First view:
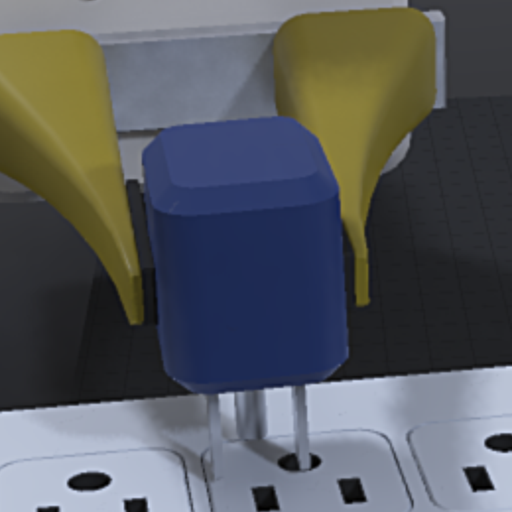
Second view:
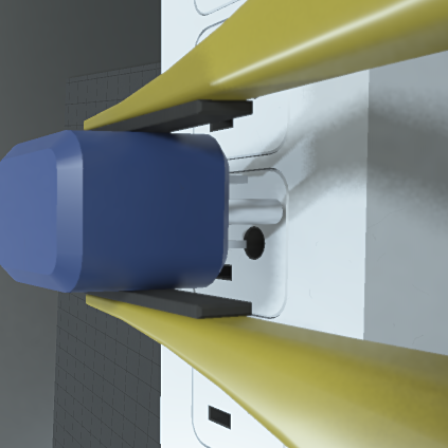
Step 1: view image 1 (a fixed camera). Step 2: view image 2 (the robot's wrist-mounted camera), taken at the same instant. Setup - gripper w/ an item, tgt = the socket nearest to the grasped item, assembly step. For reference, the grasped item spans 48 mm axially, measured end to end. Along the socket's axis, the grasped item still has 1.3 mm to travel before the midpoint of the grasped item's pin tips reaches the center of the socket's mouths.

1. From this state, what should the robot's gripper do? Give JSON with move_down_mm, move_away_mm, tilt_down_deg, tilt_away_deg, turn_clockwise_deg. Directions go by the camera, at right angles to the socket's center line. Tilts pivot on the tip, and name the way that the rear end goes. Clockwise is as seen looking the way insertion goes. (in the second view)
{"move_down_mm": 6.0, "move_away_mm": 8.1, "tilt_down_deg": 1, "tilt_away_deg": 1, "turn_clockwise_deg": 0}
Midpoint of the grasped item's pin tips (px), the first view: (256, 452)
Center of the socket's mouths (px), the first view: (304, 479)
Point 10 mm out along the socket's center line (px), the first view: (301, 417)
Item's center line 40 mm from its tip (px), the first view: (239, 200)
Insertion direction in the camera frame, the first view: [0.04, 0.95, 0.31]
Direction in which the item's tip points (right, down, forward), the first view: [0.06, 0.95, 0.30]
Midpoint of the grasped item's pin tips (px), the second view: (255, 211)
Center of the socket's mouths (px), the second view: (235, 242)
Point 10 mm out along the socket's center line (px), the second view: (191, 243)
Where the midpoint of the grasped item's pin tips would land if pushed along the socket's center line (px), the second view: (261, 211)
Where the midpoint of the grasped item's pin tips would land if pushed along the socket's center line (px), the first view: (257, 459)
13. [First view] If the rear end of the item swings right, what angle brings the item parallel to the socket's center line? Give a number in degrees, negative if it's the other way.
1
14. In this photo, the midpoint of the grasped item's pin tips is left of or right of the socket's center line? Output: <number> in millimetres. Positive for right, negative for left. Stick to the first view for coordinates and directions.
-6.9
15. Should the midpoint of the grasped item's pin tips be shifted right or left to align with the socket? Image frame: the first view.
Right
